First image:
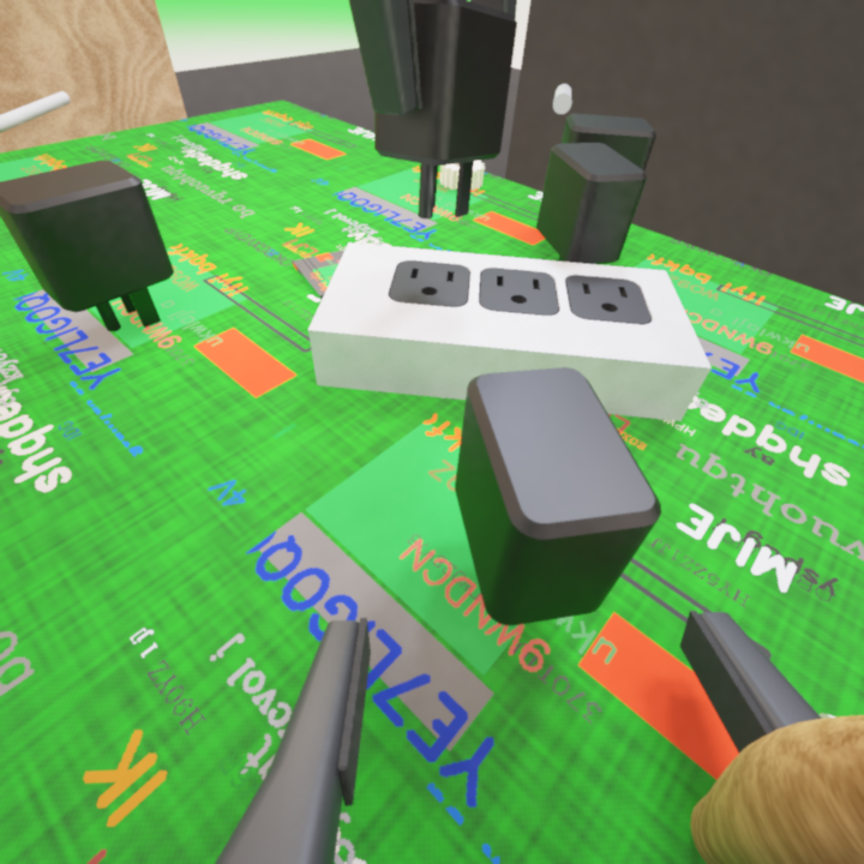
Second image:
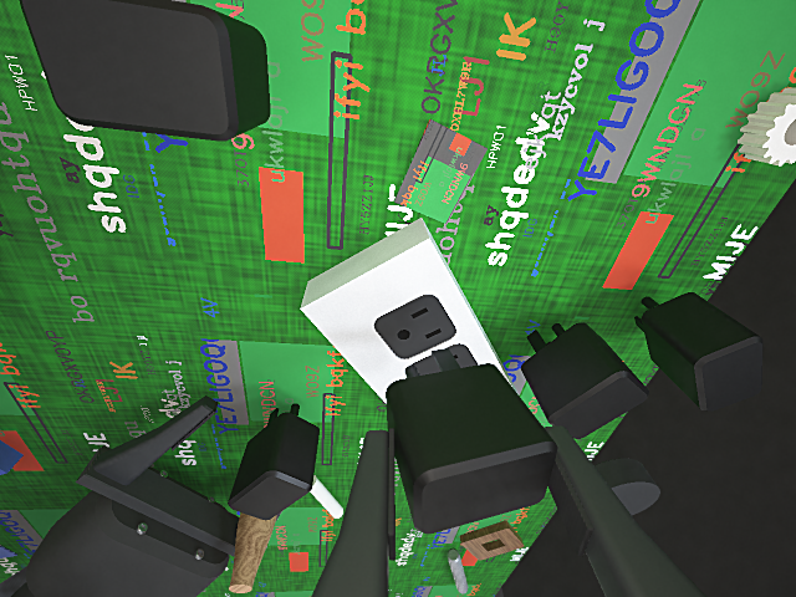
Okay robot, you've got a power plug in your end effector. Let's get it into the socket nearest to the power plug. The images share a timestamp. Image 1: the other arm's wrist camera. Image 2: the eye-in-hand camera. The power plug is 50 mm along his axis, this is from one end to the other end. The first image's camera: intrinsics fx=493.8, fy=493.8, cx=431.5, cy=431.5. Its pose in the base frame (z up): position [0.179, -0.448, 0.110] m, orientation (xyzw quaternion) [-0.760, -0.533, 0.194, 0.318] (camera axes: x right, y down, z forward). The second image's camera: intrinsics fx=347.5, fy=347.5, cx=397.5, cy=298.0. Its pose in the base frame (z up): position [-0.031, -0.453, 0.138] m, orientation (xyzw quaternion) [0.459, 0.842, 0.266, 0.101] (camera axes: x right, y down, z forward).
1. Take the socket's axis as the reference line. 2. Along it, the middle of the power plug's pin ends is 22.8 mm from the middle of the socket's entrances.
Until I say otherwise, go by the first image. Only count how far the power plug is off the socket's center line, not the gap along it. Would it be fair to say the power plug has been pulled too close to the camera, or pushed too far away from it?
pushed

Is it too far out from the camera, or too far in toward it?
Too far out from the camera, 0.9 mm.

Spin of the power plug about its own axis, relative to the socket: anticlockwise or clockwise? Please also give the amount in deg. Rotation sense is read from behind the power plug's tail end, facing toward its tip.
clockwise, 29 degrees

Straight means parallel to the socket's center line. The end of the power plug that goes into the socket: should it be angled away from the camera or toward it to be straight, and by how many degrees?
Away from the camera, 11°

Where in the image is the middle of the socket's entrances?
(431, 282)

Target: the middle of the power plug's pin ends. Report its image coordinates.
(435, 214)

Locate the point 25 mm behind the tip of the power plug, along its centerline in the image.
(442, 121)

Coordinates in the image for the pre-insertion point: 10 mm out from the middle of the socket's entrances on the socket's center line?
(432, 254)

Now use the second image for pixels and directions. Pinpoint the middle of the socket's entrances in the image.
(415, 328)

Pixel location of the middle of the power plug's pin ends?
(425, 366)

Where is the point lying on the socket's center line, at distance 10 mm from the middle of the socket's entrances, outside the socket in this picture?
(418, 344)

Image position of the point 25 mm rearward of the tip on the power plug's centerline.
(450, 417)

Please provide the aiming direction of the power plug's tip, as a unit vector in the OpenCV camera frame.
[-0.24, -0.45, 0.86]

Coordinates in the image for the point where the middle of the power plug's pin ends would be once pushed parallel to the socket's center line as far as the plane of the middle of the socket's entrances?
(418, 328)

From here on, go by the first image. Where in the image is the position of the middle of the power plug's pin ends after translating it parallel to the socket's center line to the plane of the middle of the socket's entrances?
(432, 280)
